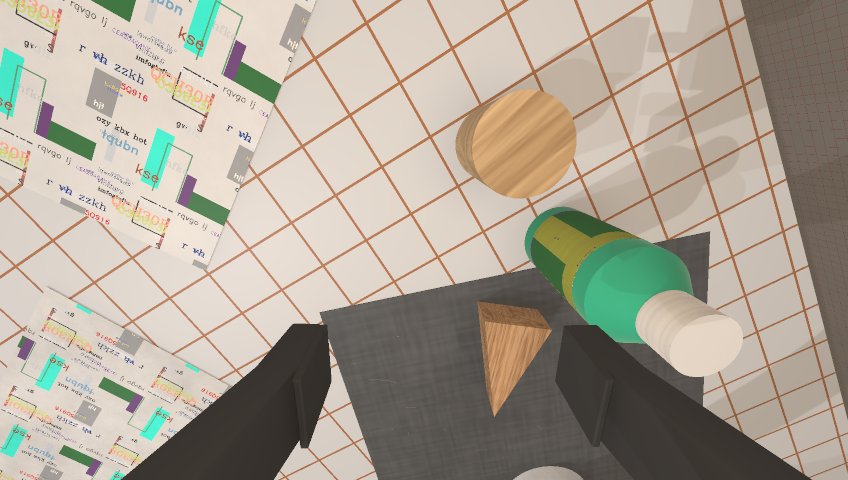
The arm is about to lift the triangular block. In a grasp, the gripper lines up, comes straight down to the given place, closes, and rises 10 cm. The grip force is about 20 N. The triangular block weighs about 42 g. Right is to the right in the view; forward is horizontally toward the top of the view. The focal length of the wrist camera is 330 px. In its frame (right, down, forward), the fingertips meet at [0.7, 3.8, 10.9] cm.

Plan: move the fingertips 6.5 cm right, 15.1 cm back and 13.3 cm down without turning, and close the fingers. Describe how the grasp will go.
It's held firmly, and lifts cleanly.

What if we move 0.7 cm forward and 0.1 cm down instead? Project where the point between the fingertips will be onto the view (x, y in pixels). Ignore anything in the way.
[445, 331]

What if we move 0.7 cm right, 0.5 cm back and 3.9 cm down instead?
[453, 308]

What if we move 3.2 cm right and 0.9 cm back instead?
[538, 374]

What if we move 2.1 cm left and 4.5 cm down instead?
[391, 292]
